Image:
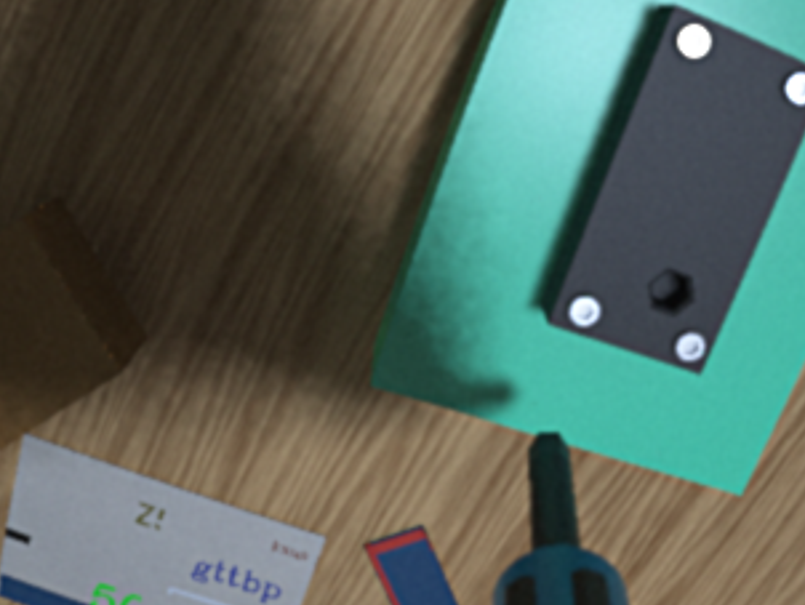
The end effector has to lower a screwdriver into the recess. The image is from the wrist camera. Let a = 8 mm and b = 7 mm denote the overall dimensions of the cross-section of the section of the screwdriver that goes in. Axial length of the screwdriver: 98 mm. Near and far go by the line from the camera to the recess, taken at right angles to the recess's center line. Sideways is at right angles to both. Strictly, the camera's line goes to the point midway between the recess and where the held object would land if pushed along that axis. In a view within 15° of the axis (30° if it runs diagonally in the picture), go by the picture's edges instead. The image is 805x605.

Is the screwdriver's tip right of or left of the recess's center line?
Left
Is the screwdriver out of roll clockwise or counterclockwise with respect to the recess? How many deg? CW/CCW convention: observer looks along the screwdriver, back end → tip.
21° counterclockwise
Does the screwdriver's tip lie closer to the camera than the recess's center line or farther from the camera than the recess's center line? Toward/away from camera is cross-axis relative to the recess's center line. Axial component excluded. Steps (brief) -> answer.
Tip at (548, 447), recess at (671, 292)
Gap along the axis ≈ 17.7 mm
Pushed straight in, it lands at (537, 411)
Its miss has a component of 39.8 px farther from the camera
Scale that way ≈ 4.52 px/mm
Offset = 39.8 / 4.52 = 8.8 mm
Answer: Farther
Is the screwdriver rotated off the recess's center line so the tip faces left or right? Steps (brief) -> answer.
Tip at (548, 447)
50 mm back along its center line: (559, 593)
If it were straight, that would be at (593, 589)
The difference has a component of 30.7 px left
At about 6.73 px/mm, that's 30.7 / 6.73 = 4.6 mm
Its back end leans asin(4.6 / 50) = 5° that way, so its tip points right
Answer: Right
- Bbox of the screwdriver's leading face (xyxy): [531, 433, 565, 461]
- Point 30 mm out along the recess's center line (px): (713, 339)
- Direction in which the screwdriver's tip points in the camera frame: [-0.04, -0.42, 0.90]
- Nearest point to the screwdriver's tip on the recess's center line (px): (694, 318)
